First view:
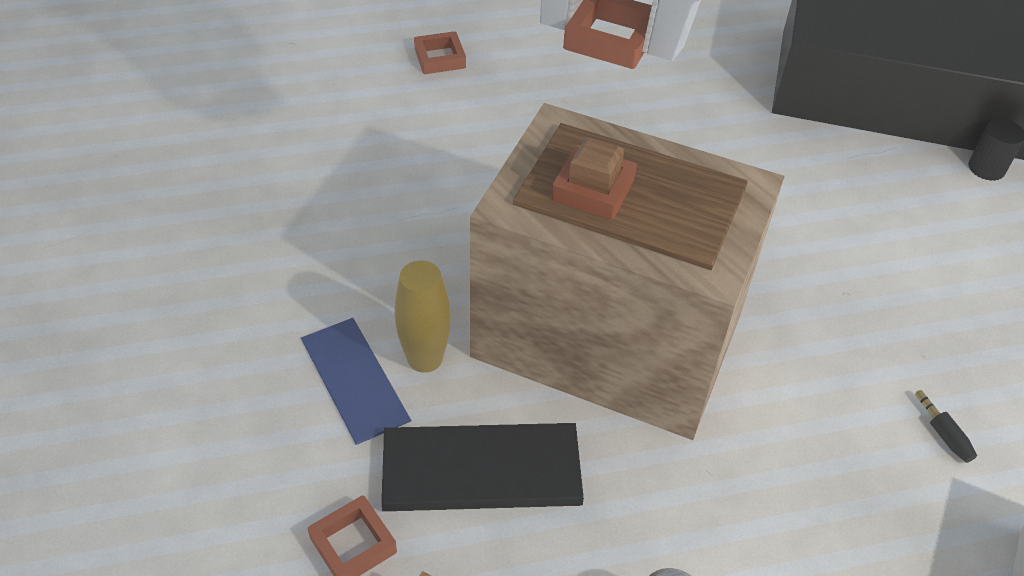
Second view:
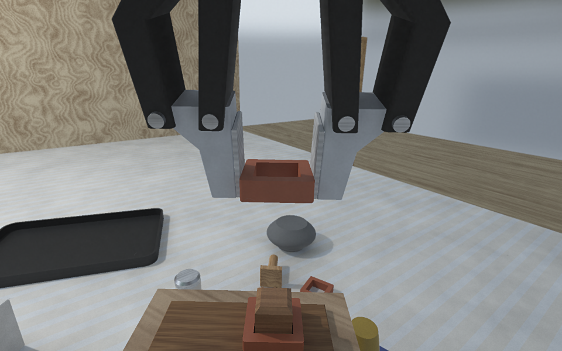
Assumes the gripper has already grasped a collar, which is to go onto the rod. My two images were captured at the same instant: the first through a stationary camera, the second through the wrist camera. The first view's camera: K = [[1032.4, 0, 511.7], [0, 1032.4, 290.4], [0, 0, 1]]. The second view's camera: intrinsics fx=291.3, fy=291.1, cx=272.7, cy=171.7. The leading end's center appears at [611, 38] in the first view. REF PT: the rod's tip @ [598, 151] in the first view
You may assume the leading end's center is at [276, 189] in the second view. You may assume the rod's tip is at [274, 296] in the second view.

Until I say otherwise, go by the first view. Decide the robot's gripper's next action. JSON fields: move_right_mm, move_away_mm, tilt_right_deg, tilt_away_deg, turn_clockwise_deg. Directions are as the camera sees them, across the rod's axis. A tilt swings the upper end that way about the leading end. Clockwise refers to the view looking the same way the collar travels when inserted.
{"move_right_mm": 0.4, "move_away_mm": 0.1, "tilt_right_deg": 0, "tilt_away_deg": 0, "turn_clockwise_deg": 0}
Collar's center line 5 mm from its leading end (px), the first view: [612, 25]
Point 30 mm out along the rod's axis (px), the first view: [606, 84]
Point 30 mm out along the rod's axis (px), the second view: [275, 233]
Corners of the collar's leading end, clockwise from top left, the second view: [247, 177], [307, 178], [314, 203], [239, 202]
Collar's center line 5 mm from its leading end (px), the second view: [277, 176]
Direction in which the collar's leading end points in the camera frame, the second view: [-0.01, 0.95, 0.32]
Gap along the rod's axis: 48.1 mm
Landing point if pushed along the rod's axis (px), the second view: [275, 296]
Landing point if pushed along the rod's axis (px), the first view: [596, 151]

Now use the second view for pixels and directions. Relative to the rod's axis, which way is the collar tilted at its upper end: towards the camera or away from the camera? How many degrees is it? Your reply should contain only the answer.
Towards, 0.1 deg

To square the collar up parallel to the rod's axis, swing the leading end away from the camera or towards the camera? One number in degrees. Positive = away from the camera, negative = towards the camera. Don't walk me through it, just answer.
-0.1
